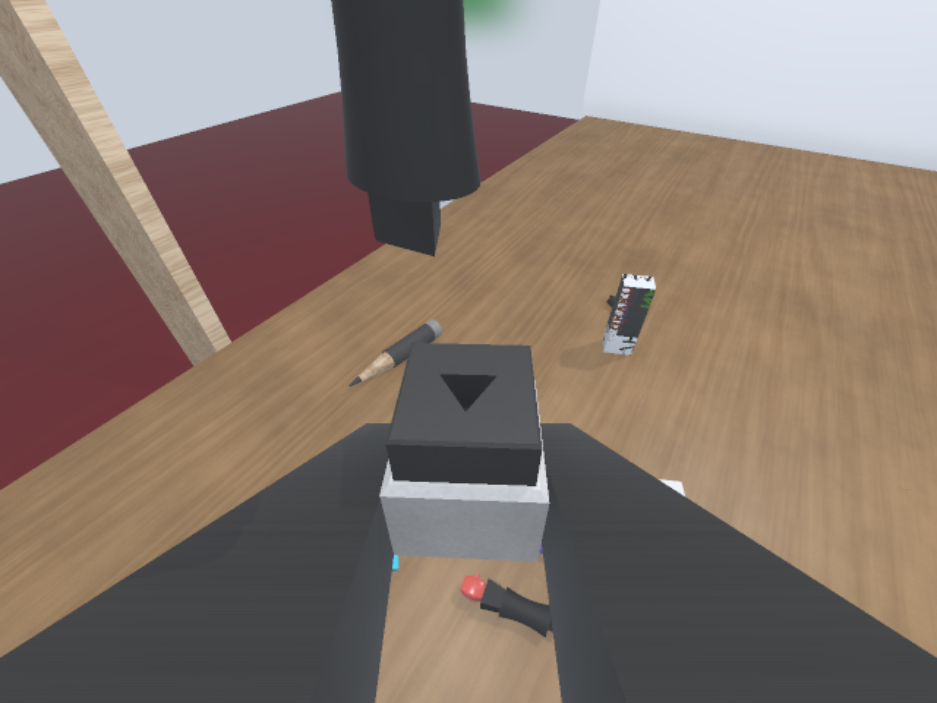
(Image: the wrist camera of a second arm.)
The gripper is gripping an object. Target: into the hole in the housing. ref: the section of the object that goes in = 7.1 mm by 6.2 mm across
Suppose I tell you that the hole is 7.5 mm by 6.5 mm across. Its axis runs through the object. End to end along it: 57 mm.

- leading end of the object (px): [417, 241]
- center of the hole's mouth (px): [467, 386]
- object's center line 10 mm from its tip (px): [406, 124]
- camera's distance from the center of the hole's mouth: 5.1 cm
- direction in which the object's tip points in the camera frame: [0.01, 0.78, 0.62]
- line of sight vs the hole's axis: 47°
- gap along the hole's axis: 0.0190 m
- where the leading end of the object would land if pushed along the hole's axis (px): [430, 384]
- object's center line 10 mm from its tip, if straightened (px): [406, 124]

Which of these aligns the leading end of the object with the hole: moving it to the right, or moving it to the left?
right

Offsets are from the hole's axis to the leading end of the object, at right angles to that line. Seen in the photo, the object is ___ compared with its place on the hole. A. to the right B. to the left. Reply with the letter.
B

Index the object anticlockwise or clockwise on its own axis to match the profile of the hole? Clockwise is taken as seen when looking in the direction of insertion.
clockwise

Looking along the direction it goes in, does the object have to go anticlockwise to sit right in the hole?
No
